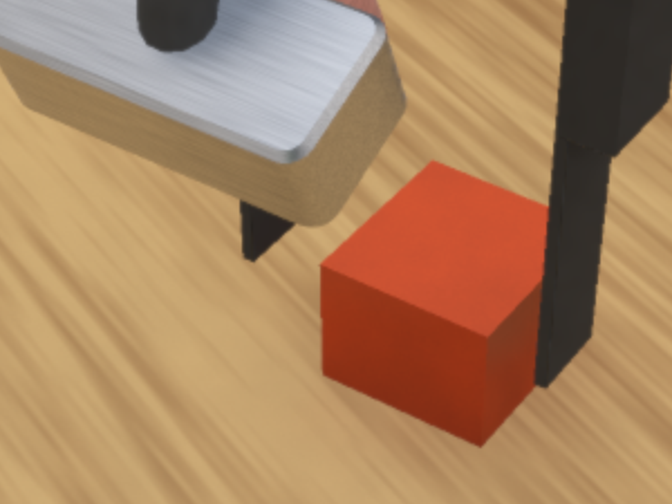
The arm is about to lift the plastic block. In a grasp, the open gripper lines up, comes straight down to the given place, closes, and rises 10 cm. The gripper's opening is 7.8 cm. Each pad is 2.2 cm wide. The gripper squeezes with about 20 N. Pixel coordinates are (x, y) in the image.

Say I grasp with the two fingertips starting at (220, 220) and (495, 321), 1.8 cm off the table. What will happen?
A finger hits the plastic block on the way in.
